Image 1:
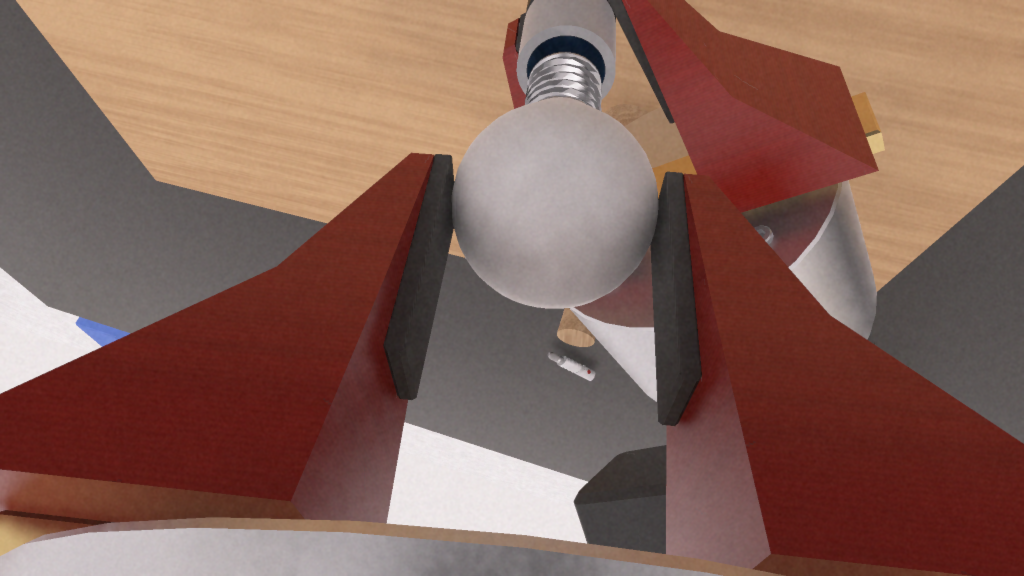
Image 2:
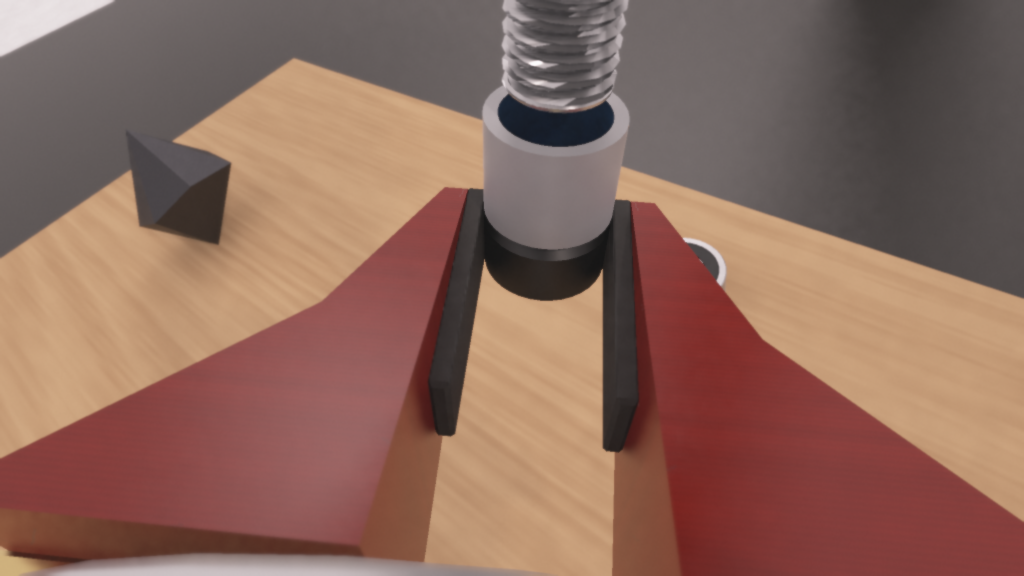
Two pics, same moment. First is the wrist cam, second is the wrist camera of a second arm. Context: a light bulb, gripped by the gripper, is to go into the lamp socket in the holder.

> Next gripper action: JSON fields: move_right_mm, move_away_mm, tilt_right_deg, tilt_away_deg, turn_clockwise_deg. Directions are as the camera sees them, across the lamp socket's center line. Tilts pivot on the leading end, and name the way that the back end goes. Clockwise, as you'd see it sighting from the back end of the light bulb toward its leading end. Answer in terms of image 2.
{"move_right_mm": 0.0, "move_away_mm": 0.0, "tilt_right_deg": 0, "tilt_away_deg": 0, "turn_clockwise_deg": 0}
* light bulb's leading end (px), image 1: [564, 84]
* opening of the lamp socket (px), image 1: [565, 72]
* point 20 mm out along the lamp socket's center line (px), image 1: [558, 152]
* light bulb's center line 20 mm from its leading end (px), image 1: [557, 168]
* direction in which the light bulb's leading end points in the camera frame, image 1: [0.10, -0.79, 0.61]
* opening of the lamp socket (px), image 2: [555, 112]
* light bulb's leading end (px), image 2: [558, 84]
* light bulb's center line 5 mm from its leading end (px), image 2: [562, 38]
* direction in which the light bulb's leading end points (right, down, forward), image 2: [-0.02, 0.67, 0.74]
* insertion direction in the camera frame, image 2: [-0.02, 0.67, 0.74]
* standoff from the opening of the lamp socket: 3 mm
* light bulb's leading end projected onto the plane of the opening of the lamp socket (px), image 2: [555, 112]
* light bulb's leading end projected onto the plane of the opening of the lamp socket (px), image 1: [565, 72]
